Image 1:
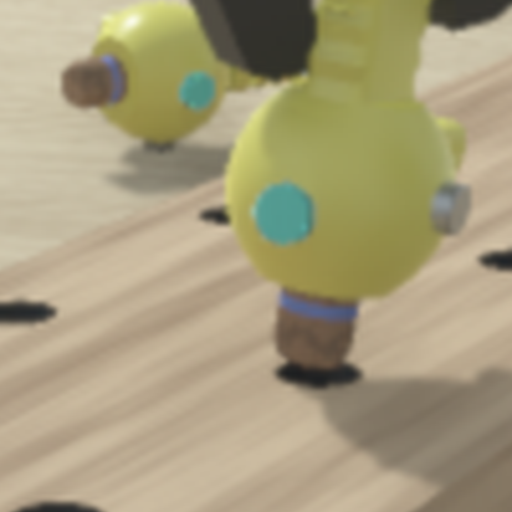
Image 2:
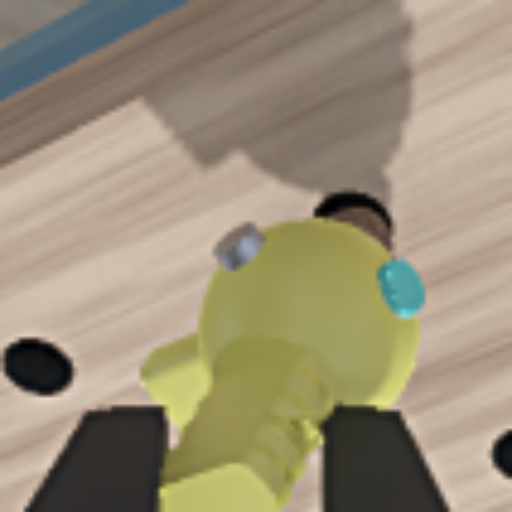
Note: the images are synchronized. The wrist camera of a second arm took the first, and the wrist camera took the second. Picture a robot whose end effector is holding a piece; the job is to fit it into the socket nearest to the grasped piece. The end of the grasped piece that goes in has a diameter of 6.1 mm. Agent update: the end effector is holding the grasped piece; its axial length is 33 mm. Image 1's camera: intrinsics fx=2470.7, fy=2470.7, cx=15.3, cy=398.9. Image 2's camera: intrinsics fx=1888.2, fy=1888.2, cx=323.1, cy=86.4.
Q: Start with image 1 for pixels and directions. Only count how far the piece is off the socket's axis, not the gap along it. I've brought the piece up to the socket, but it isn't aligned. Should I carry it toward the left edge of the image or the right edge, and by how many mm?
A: The right edge, 0.7 mm
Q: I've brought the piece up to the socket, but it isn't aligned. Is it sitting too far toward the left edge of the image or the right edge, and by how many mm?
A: The left edge, 0.7 mm
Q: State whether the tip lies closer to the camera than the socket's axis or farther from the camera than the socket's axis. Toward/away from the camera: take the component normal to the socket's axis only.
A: closer
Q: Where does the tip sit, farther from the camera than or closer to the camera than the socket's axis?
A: closer
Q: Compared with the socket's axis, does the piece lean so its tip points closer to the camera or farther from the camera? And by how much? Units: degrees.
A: 5° closer
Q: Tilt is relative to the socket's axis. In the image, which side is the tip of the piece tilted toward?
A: Left
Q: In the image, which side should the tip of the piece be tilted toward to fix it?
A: Right
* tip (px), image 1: (308, 358)
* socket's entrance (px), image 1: (318, 373)
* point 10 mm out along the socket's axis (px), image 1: (320, 248)
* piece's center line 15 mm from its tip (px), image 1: (344, 167)
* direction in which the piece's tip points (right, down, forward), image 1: [-0.14, 0.95, 0.28]
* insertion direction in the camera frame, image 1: [0.03, 0.94, 0.34]
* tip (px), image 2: (363, 231)
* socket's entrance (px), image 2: (352, 224)
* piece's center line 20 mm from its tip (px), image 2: (278, 384)
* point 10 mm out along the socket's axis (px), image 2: (334, 299)
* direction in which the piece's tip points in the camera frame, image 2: [0.33, -0.51, 0.80]
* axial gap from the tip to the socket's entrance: 1.5 mm
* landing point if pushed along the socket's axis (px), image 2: (365, 220)
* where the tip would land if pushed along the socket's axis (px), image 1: (308, 377)
